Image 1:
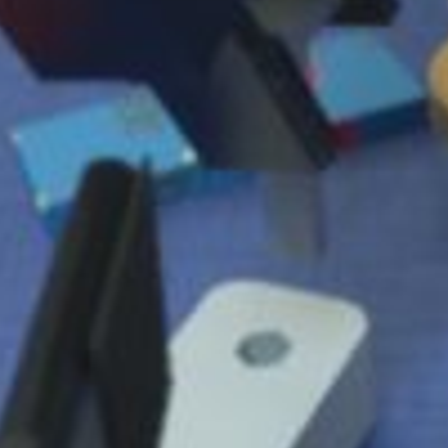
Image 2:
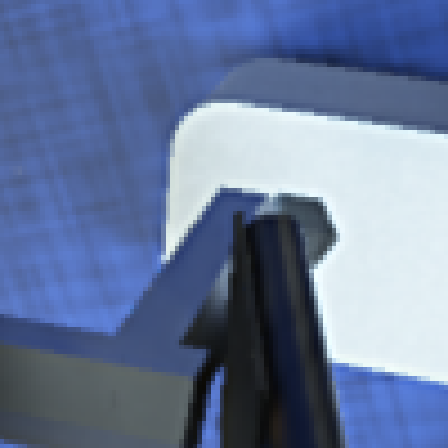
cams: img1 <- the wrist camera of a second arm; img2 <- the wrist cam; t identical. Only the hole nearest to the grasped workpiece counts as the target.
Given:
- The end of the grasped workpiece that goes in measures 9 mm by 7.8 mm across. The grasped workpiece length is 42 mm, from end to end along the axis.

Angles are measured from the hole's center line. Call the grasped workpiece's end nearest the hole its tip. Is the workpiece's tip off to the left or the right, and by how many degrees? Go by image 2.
The left, 3°
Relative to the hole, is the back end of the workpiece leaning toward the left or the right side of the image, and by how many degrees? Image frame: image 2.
Toward the right side, 3 degrees
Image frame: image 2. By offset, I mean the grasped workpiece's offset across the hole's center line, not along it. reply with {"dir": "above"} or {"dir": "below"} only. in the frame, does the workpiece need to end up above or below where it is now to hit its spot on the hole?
{"dir": "below"}
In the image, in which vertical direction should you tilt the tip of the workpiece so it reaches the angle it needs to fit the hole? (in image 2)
Up
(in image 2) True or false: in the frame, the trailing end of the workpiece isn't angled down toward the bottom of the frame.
True
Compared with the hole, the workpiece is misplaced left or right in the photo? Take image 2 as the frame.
Left
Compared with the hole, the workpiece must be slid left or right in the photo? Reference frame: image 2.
Right
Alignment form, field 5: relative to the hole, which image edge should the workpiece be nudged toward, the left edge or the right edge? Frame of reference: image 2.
Right edge
